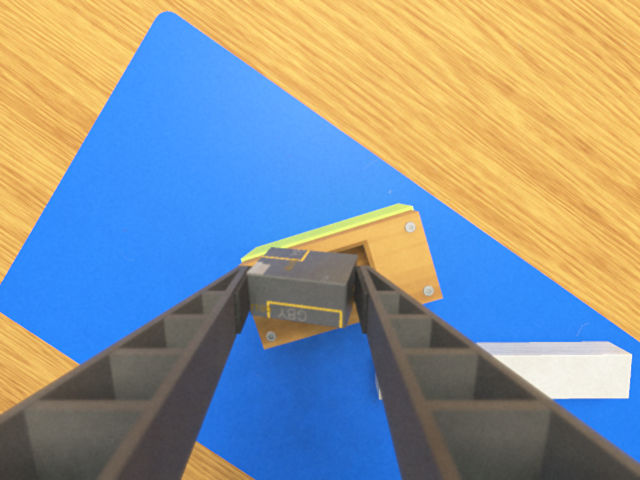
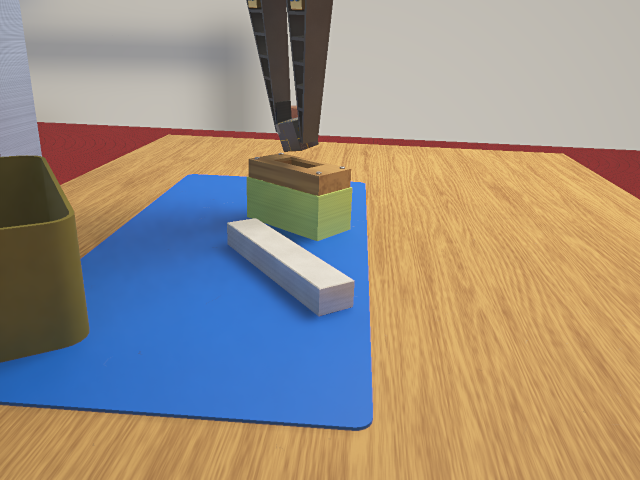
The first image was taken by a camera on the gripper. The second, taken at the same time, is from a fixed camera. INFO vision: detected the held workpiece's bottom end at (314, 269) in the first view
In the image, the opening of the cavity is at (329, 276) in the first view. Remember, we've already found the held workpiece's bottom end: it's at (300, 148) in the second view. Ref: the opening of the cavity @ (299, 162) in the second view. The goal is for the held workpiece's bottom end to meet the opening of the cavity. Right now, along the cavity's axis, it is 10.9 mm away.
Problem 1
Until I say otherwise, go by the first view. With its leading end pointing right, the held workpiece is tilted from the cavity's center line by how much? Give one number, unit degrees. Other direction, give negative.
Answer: +13
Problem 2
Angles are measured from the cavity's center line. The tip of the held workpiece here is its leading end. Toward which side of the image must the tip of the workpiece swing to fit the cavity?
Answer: Left
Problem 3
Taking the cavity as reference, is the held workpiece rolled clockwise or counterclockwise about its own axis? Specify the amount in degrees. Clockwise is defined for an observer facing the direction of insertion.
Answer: 19° clockwise
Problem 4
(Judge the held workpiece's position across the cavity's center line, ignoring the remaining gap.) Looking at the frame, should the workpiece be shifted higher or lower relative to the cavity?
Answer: Lower
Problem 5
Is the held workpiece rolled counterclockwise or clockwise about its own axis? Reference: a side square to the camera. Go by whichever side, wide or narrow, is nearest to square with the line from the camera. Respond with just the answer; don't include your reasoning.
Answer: counterclockwise
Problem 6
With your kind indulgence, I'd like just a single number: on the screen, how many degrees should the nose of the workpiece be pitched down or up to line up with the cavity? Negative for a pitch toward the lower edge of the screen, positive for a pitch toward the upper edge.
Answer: -14°
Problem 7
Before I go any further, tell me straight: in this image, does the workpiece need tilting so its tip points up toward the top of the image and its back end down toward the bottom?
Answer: No
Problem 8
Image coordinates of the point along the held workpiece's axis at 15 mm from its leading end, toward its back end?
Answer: (304, 286)
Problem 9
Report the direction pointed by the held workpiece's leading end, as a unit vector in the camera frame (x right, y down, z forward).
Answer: [0.25, -0.35, 0.90]
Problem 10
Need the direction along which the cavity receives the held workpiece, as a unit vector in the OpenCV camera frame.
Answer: [0.04, -0.12, 0.99]
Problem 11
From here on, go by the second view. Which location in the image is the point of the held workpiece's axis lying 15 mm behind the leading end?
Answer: (295, 132)
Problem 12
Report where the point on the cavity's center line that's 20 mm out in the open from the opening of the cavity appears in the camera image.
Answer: (299, 139)
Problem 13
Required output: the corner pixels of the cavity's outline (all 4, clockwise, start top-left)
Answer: (276, 160), (291, 157), (321, 164), (307, 167)
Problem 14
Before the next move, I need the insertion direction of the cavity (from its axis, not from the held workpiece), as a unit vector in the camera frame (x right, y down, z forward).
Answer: [-0.03, 0.94, 0.35]
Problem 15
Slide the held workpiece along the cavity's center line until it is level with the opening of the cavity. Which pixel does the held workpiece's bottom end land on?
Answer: (300, 160)
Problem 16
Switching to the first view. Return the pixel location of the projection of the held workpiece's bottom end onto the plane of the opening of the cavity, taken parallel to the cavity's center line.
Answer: (315, 264)
